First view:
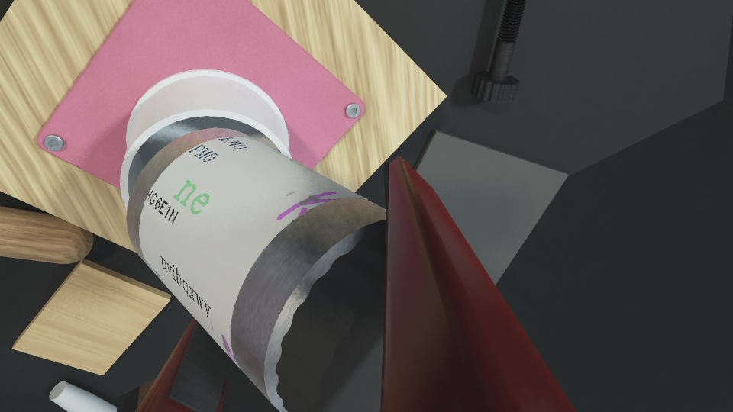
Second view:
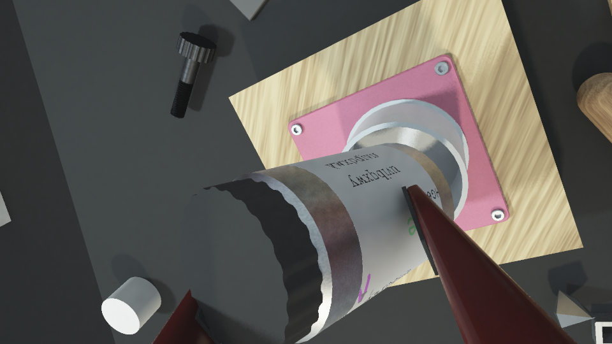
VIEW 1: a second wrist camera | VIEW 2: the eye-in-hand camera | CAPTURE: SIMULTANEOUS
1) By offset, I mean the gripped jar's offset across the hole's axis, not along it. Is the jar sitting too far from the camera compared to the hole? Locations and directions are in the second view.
Yes
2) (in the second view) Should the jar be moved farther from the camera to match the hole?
No
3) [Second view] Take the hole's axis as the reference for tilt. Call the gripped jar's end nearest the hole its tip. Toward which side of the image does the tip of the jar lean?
Right
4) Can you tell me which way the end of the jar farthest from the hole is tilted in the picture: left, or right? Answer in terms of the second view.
Left
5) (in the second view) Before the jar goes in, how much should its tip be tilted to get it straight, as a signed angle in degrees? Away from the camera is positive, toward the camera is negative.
-4°
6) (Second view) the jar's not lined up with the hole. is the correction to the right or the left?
to the left
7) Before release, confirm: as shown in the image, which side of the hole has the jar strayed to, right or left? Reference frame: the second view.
Right
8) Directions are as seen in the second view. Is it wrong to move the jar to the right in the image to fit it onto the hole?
Yes
